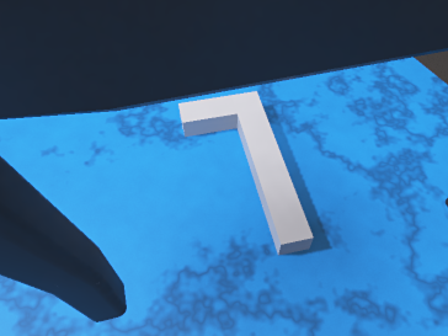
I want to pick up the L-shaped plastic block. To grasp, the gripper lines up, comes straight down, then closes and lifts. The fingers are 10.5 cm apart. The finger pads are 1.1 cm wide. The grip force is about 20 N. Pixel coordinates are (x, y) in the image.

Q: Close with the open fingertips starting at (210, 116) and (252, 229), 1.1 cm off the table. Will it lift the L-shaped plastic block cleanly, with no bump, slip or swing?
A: No
